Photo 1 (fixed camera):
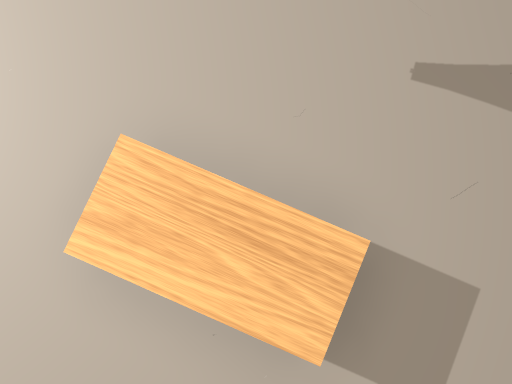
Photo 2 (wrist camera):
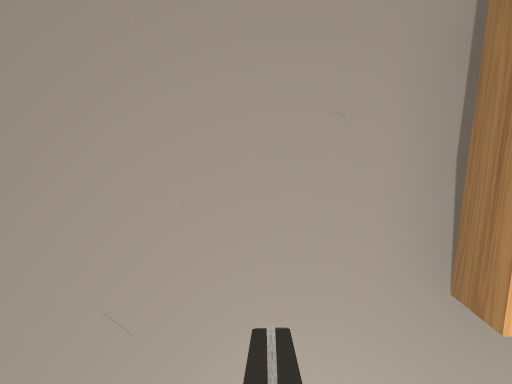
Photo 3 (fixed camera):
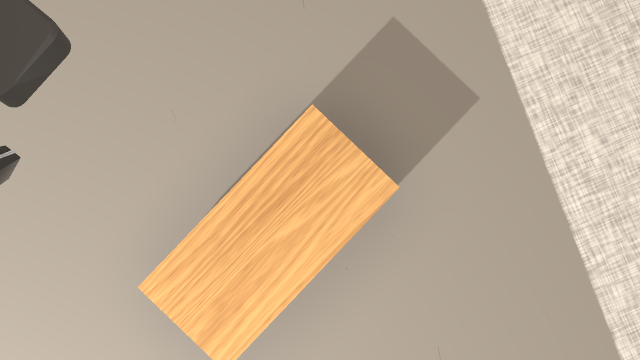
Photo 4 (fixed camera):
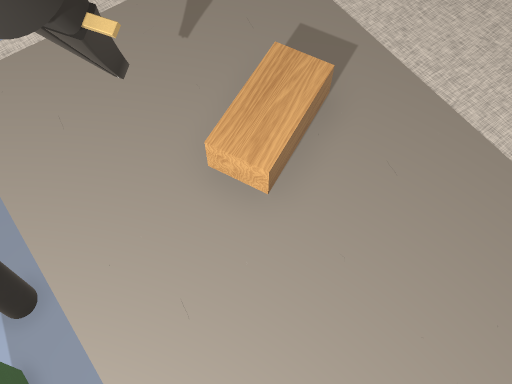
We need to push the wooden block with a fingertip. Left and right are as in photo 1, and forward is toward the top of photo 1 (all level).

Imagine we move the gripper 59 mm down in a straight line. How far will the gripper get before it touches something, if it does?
All the way
